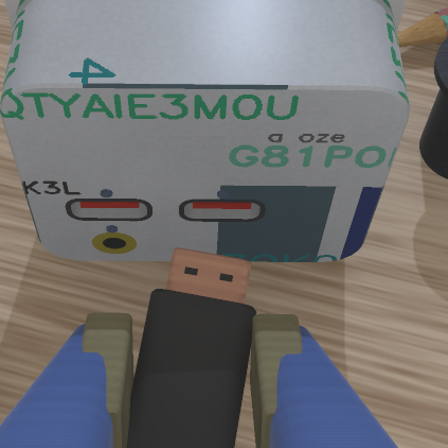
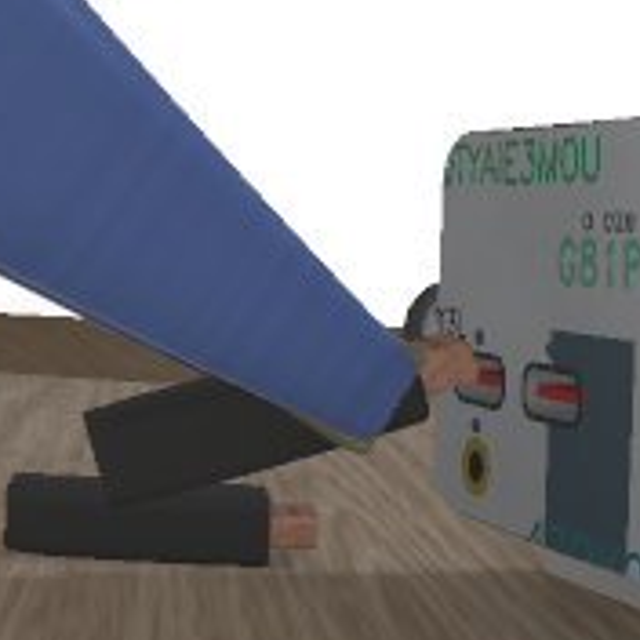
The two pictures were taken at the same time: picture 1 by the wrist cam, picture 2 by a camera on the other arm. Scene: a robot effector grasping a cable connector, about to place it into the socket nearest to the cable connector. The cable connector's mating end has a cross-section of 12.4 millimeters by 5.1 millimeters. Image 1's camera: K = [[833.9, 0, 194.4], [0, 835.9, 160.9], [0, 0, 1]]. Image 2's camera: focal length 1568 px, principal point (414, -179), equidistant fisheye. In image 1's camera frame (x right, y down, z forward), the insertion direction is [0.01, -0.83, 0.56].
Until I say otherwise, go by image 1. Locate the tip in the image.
(212, 256)
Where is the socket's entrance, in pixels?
(222, 210)
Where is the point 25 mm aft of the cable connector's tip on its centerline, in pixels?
(182, 420)
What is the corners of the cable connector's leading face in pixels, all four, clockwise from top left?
(173, 246), (252, 260), (250, 265), (174, 251)
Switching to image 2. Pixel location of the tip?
(461, 354)
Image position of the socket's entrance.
(551, 395)
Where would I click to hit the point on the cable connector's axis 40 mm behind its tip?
(129, 450)
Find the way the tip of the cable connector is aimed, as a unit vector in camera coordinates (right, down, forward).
[0.94, -0.21, 0.29]
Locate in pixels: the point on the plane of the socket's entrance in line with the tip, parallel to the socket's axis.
(545, 353)
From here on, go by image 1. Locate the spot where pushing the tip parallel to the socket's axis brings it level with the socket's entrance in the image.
(212, 195)
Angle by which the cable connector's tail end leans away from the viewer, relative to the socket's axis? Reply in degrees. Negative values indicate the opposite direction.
+18
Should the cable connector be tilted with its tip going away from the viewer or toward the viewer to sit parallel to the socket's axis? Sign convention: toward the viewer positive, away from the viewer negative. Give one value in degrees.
-18
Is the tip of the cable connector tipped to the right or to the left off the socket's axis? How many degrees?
Right, 11 degrees
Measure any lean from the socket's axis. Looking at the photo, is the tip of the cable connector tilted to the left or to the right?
To the right.
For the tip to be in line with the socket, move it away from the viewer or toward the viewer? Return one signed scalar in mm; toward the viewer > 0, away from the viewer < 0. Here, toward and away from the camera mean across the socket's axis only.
-5
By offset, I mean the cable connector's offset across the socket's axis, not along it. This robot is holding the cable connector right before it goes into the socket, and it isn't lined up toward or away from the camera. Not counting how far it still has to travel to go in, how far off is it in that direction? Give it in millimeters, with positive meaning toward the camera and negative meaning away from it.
+5 mm
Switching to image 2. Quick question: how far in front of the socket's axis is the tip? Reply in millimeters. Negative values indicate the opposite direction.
-1
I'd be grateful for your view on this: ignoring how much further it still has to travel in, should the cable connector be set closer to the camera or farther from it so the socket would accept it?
closer
